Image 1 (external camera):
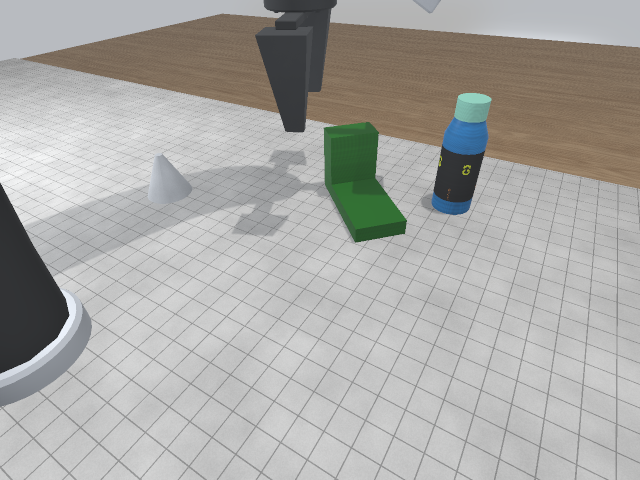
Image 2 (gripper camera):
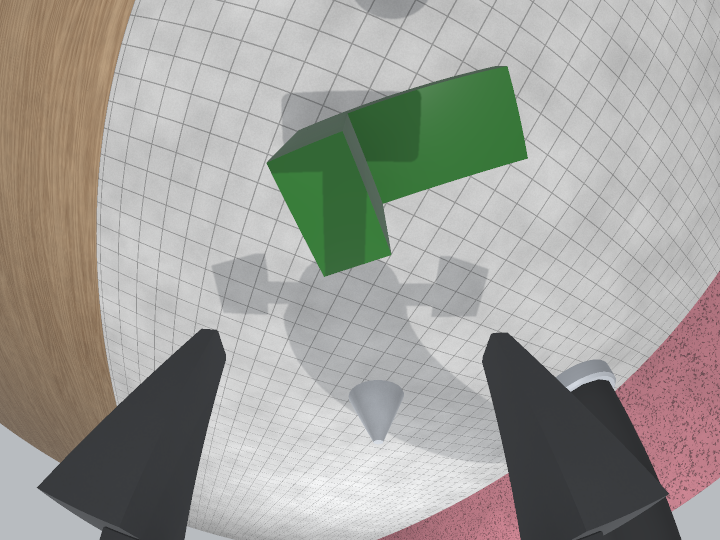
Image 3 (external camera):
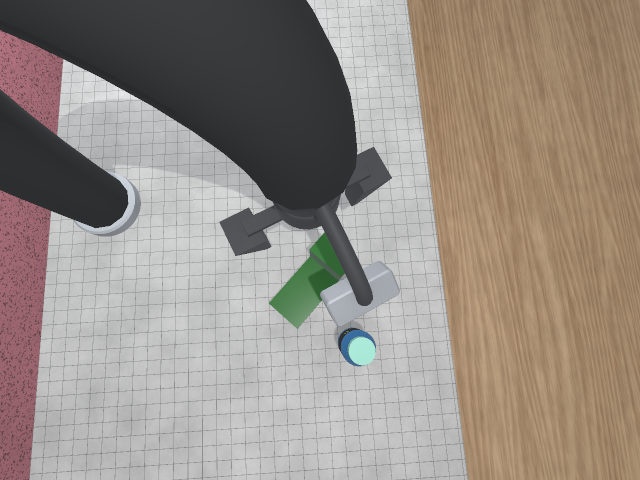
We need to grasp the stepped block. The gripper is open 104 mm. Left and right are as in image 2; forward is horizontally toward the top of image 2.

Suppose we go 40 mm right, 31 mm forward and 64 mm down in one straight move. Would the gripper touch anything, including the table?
Yes
